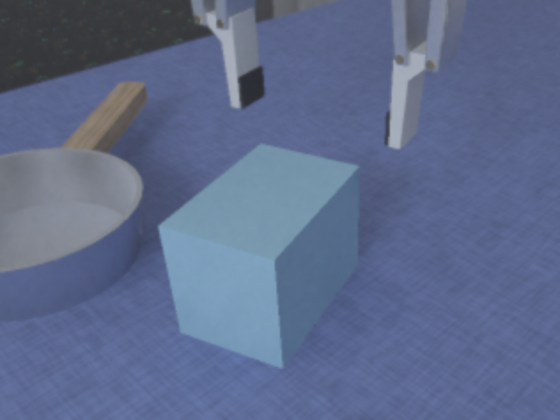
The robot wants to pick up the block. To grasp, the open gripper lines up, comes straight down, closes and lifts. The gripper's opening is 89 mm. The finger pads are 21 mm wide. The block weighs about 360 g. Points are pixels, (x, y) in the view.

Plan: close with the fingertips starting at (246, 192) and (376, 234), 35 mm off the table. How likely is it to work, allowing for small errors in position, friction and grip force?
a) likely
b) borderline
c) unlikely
a
